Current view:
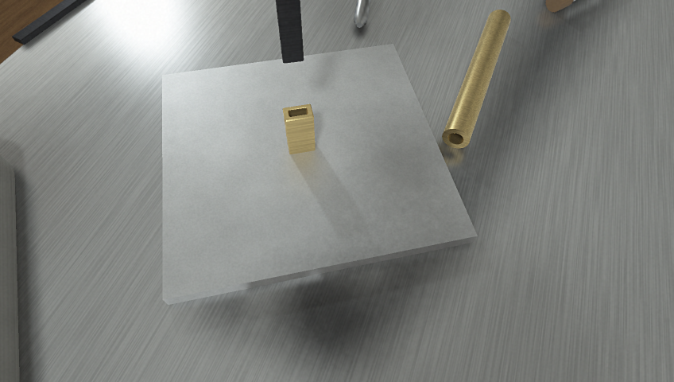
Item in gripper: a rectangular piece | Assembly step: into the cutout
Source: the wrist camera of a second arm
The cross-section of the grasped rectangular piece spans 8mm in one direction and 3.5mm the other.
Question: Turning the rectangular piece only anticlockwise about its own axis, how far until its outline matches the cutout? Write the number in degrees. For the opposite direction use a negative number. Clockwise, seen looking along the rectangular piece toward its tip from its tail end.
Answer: 1

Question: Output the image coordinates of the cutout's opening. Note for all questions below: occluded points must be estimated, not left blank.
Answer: (298, 112)

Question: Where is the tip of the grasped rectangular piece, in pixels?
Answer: (293, 59)

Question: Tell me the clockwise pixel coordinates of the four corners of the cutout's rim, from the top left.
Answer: (287, 110), (306, 107), (308, 113), (289, 116)

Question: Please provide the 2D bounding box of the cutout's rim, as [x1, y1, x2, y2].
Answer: [287, 107, 308, 116]

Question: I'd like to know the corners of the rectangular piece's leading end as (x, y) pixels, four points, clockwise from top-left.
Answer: (281, 58), (302, 55), (304, 61), (283, 64)

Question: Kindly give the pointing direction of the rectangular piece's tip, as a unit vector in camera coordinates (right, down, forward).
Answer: [-0.01, 0.56, 0.83]

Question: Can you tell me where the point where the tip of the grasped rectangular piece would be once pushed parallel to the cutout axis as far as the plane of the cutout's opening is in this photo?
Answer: (297, 112)
